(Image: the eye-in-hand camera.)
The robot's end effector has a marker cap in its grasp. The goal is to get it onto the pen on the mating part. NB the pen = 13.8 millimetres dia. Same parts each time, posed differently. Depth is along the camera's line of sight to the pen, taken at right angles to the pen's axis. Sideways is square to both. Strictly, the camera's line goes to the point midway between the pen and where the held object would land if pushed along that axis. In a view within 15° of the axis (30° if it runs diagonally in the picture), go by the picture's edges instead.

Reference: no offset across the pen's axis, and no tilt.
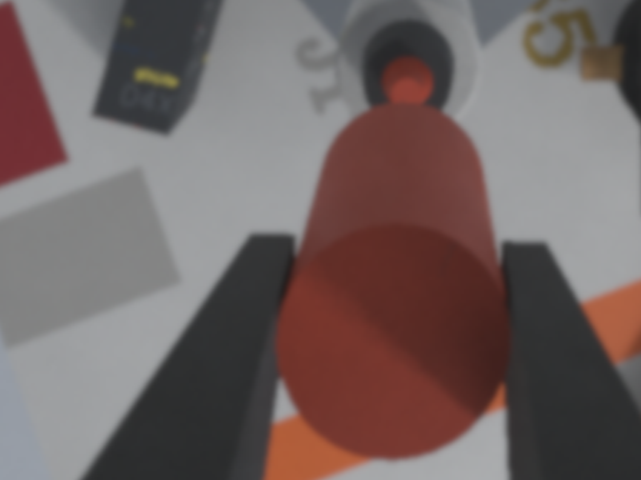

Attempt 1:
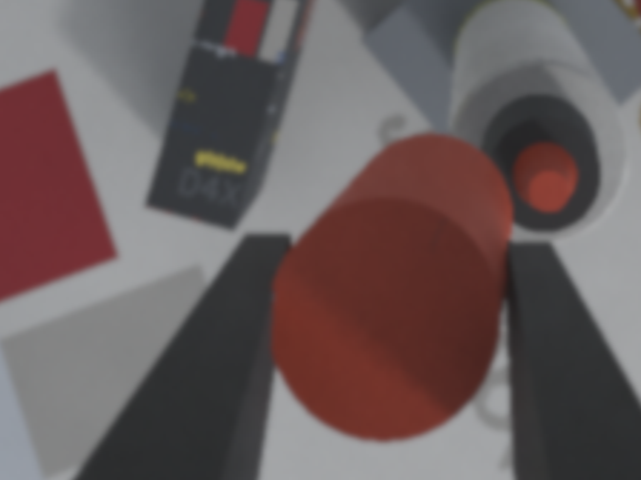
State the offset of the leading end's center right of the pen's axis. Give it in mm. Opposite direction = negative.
-12.2
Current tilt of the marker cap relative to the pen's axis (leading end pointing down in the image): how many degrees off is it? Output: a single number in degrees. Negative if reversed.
4
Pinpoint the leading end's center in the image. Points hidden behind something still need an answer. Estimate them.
[430, 217]

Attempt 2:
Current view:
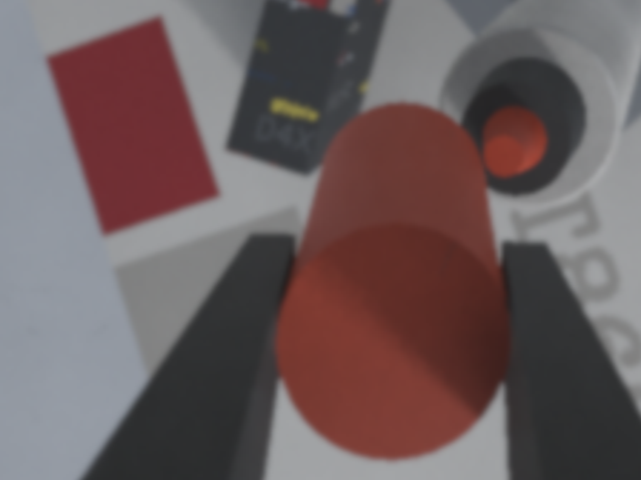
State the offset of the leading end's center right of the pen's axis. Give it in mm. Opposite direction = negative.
-9.7
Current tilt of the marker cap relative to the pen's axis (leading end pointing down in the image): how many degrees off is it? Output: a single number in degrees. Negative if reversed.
-1
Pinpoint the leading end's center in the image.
[402, 184]

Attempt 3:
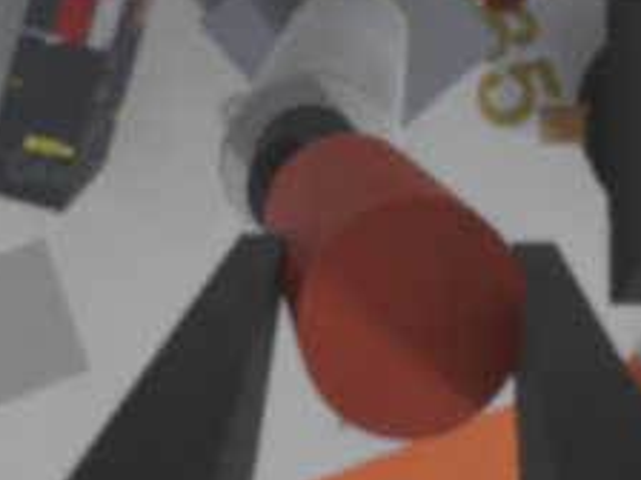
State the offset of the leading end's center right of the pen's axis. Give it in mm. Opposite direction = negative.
5.7
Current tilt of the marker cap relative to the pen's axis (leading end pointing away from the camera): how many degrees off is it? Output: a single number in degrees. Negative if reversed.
8
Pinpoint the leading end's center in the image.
[348, 217]

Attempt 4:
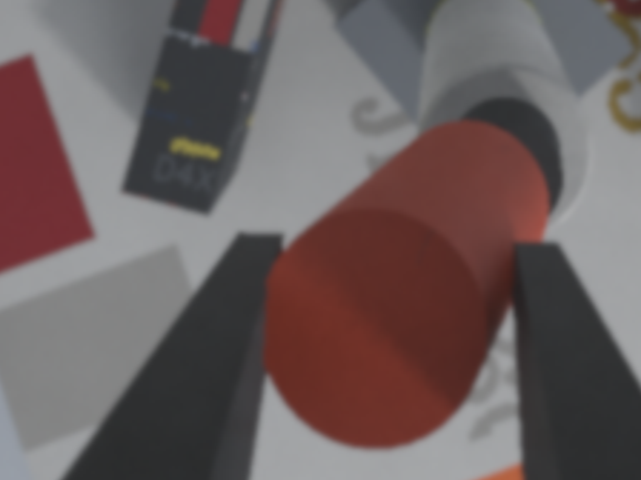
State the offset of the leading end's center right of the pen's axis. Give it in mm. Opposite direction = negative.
-4.9
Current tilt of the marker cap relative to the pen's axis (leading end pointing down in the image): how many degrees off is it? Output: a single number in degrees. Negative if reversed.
3
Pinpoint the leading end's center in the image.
[466, 204]

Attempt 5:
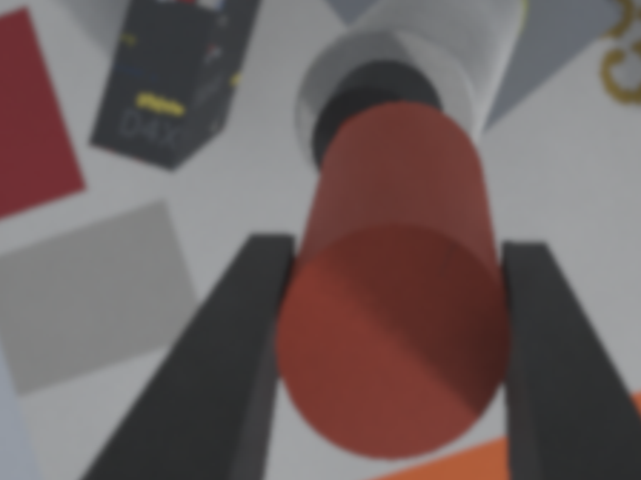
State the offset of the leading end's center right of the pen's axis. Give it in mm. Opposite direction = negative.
5.2
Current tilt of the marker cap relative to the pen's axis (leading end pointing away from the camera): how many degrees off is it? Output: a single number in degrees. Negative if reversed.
4
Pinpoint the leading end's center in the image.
[402, 184]

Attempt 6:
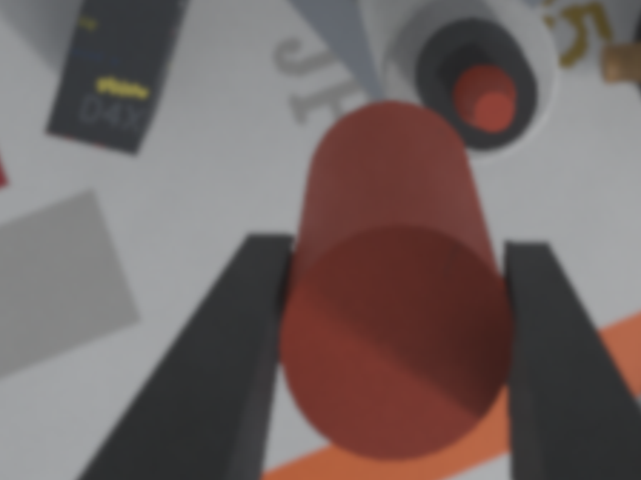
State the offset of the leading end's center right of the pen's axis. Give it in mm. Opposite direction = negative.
-11.5
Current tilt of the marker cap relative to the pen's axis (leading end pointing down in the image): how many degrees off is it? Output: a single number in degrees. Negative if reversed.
0
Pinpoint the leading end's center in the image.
[389, 182]

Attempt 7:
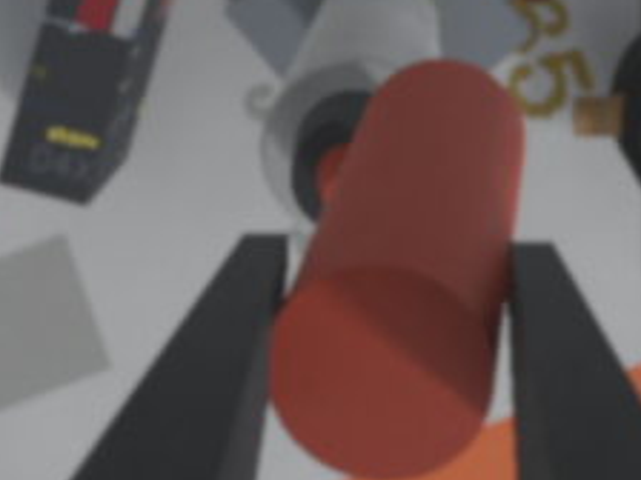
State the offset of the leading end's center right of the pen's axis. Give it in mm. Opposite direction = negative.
10.2
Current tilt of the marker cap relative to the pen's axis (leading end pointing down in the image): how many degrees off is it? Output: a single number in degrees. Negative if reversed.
-10
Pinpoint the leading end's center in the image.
[443, 136]
